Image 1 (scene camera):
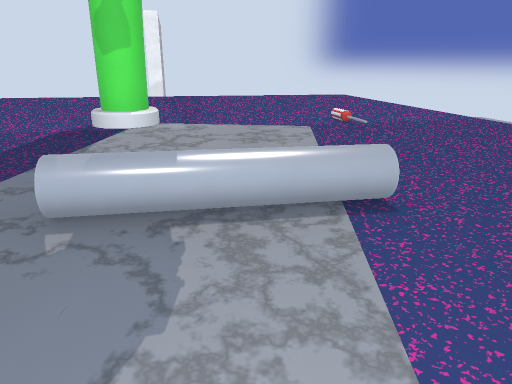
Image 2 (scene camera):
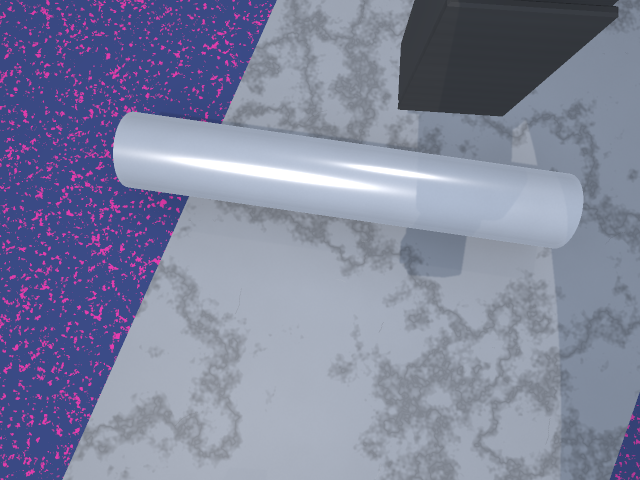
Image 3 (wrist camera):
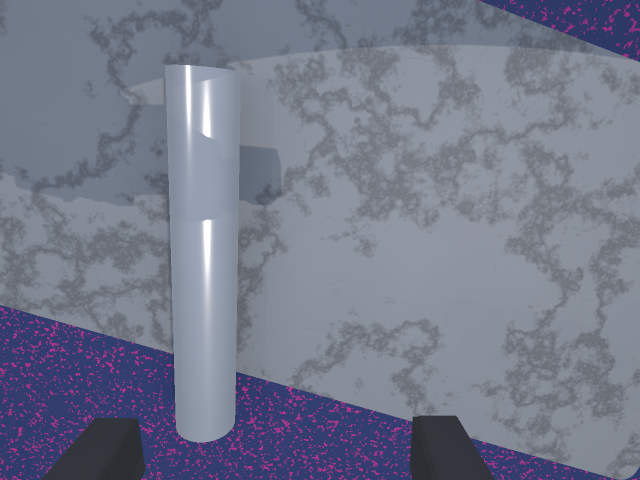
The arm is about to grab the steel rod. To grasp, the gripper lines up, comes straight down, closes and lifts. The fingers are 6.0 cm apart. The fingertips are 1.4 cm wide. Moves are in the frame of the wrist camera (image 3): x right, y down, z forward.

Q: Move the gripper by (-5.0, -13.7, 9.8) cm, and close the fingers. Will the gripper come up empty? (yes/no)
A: yes

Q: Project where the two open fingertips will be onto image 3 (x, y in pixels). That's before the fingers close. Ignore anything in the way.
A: (121, 38) and (253, 37)

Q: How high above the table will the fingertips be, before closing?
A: 2.1 cm
